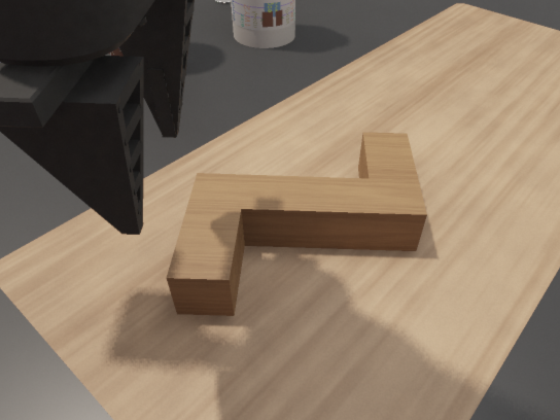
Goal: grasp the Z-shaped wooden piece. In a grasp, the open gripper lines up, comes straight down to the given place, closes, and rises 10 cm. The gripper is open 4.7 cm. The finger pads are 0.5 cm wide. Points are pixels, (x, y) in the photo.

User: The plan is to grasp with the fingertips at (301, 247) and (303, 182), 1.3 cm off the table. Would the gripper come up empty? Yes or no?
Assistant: No
